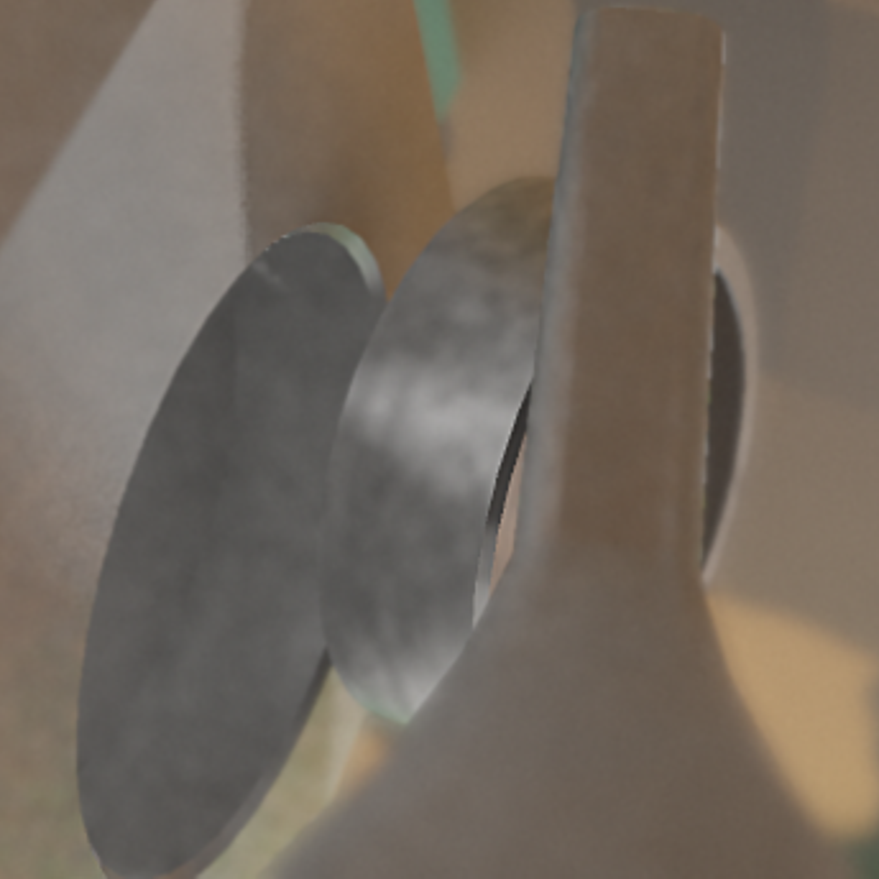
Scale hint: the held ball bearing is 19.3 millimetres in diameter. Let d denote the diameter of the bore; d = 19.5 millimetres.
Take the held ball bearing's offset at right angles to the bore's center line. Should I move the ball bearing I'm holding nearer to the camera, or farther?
I should move it nearer.
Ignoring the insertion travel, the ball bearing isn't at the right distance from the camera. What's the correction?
Bring it closer to the camera.
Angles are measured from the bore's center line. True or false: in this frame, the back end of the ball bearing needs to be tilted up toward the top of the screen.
True
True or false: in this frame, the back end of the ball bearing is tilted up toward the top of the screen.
False
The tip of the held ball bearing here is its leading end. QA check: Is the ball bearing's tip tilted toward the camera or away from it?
The tip is tilted 13° away from the camera.
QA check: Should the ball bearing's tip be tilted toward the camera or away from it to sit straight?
The tip should be tilted 13° toward the camera.
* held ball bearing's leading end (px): [490, 448]
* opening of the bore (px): [261, 552]
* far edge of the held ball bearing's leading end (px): [597, 488]
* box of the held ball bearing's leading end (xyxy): [317, 175, 624, 721]
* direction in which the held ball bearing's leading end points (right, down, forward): [-0.88, -0.22, 0.43]
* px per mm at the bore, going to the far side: 12.2
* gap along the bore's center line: 4 mm
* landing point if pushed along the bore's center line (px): [383, 422]
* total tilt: 13°
